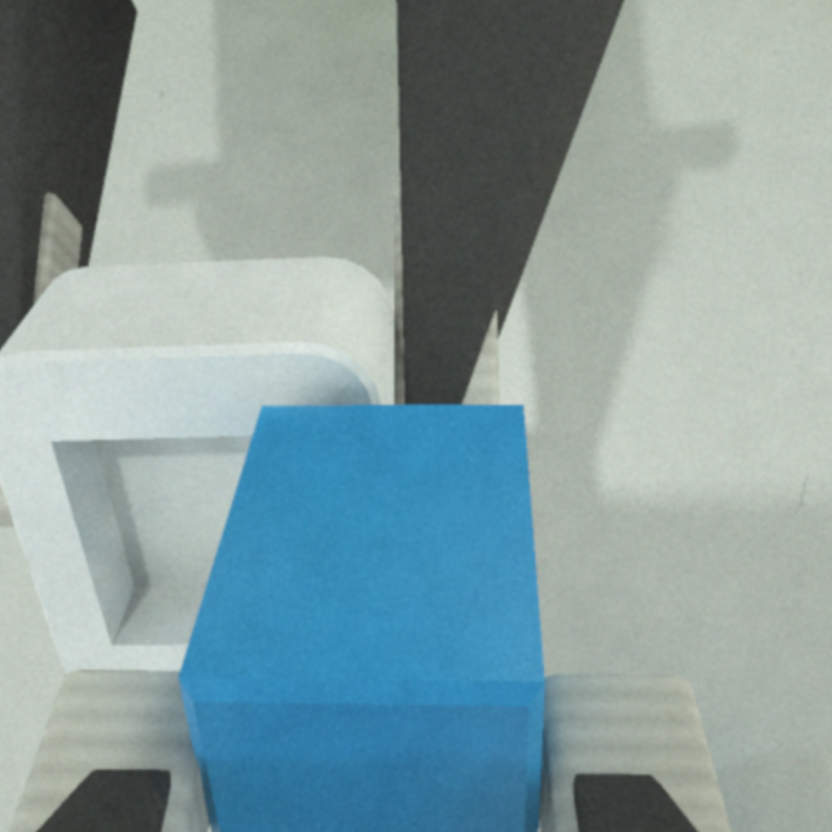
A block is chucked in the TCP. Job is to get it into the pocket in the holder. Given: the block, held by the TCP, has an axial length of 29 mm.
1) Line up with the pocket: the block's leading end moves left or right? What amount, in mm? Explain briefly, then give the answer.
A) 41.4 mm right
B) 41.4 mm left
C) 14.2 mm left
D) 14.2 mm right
Leading end at (397, 502), pocket at (212, 547)
Gap along the axis ≈ 2.6 mm
Pushed straight in, it lands at (399, 482)
Its miss has a component of 169.3 px right
Scale that way ≈ 11.93 px/mm
Offset = 169.3 / 11.93 = 14.2 mm
Answer: C
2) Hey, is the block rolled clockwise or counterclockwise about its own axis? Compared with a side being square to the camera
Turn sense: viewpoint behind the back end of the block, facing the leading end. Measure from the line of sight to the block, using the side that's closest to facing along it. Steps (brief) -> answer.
Across its leading end, its midline runs from (287, 501) to (509, 502)
Square to the camera, that would run from (287, 491) to (508, 512)
So it's rolled about 7° counterclockwise
Answer: counterclockwise
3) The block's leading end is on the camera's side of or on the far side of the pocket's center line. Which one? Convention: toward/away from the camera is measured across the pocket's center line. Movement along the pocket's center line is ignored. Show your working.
Leading end at (397, 502), pocket at (212, 547)
Gap along the axis ≈ 2.6 mm
Pushed straight in, it lands at (399, 482)
Its miss has a component of 100.8 px towards the camera
Scale that way ≈ 9.27 px/mm
Offset = 100.8 / 9.27 = 10.9 mm
Answer: camera's side
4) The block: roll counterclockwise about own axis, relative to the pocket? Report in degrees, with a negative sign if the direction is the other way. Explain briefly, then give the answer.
Across its leading end, its midline runs from (287, 501) to (509, 502)
Matched to the pocket, that would run from (288, 504) to (509, 499)
So it's rolled about 2° clockwise
Answer: -2
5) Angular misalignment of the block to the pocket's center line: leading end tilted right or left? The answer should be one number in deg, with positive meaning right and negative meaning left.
0
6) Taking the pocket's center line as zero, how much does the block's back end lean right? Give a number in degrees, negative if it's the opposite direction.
0
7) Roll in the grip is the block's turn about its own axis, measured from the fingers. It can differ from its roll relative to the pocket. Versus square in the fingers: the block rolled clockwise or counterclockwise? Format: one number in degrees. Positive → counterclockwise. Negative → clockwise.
3
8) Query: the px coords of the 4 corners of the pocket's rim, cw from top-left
(50, 441), (331, 433), (357, 642), (111, 645)
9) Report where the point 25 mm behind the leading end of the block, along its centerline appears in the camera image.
(373, 757)
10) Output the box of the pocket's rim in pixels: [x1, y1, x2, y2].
[50, 433, 357, 645]
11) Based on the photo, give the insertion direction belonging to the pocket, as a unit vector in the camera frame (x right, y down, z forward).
[0.05, -0.54, 0.84]
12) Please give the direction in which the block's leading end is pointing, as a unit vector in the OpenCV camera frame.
[0.05, -0.54, 0.84]
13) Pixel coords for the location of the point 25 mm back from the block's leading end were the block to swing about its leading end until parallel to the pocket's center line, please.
(373, 757)
